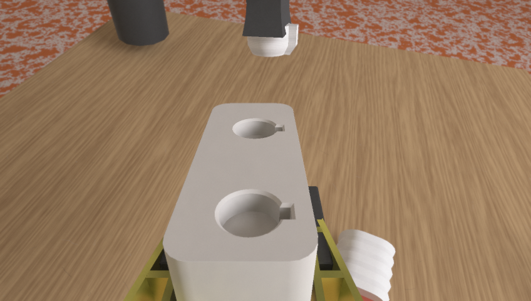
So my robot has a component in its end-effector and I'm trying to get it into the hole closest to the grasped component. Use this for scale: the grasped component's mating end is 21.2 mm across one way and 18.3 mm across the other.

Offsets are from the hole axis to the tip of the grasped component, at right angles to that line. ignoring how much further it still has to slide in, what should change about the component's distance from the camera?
make it closer

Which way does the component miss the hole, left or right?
right

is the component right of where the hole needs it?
yes
